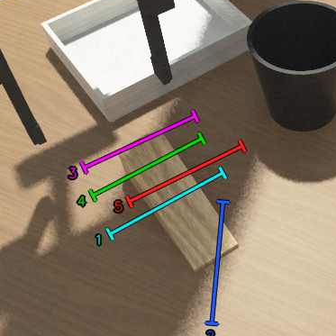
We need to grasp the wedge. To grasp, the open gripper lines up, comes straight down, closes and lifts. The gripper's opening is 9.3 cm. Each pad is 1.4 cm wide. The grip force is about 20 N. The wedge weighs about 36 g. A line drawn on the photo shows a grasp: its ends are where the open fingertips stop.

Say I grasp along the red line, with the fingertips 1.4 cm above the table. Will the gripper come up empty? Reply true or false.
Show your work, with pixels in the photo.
Open fingertips: (129, 201) and (242, 146)
Way in: clear.
The fingers overlap it by 0.8 cm from their tips.
Width at the pads: 3.4 cm
Once gripped, the pads press on it head-on.
Weight: about 36 g
Center of mass: (167, 187), 0.1 cm horizontally from the middle of where it's gripped
The pads can hold that.
Answer: false
